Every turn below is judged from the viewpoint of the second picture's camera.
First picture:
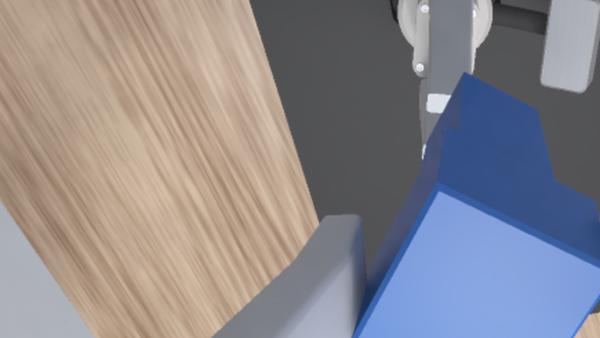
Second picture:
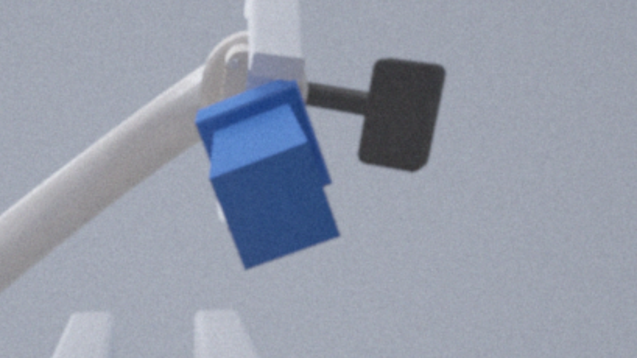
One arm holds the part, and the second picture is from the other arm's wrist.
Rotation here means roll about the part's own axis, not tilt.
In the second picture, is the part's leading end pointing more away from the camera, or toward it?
toward
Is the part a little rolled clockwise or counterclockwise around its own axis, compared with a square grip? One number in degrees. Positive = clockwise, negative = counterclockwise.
-28.8
